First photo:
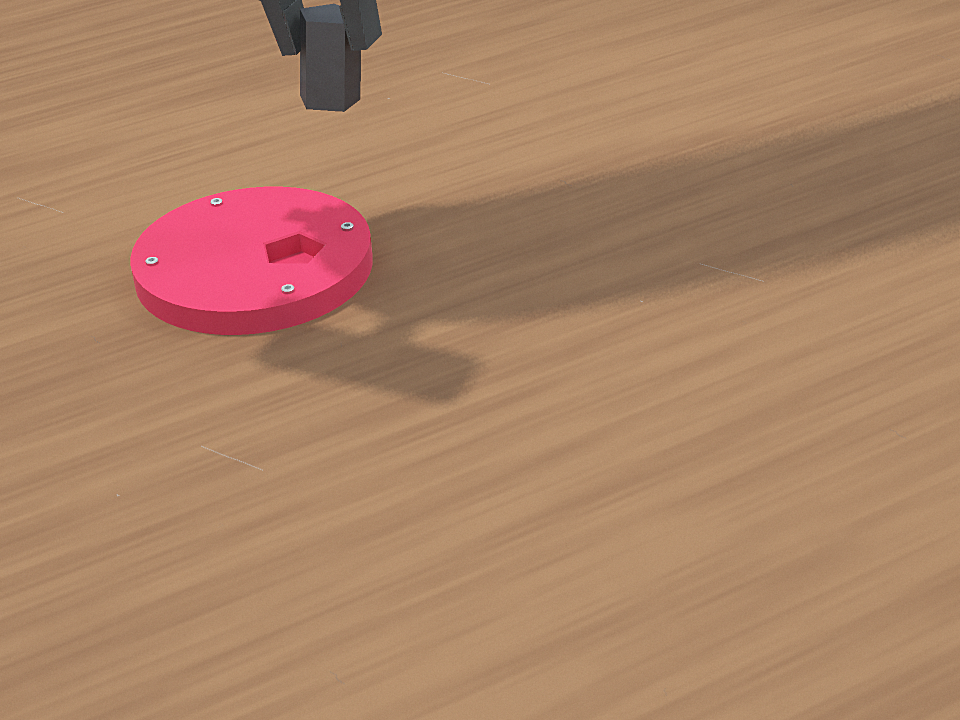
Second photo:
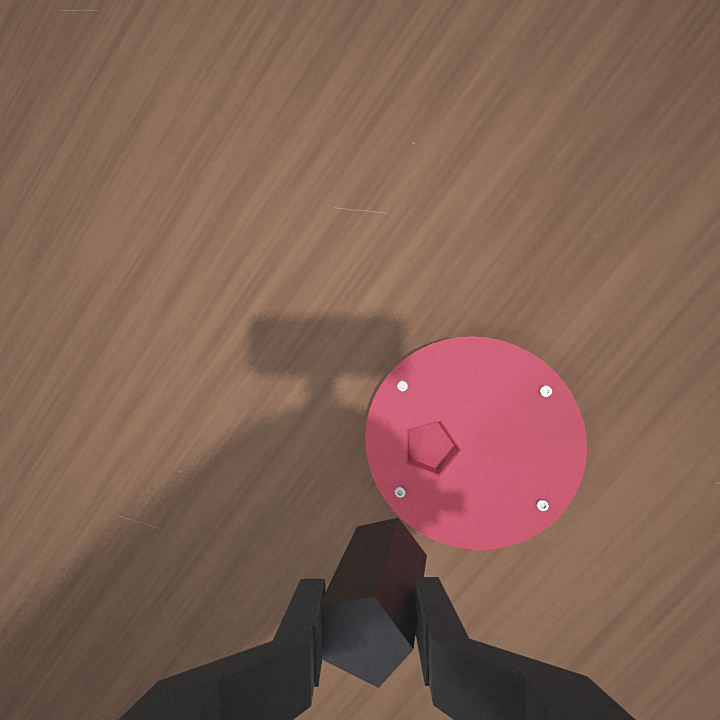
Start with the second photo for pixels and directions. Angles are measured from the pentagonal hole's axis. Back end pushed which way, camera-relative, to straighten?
Toward the camera.
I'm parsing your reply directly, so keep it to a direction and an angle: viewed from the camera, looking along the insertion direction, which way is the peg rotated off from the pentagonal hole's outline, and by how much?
counterclockwise 2°
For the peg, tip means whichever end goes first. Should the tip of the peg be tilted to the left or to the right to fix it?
The tip should be tilted to the left.
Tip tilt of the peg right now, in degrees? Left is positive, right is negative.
-2°
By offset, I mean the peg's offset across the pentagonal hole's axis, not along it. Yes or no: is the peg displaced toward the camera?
No
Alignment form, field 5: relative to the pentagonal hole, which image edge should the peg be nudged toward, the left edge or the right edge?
Right edge
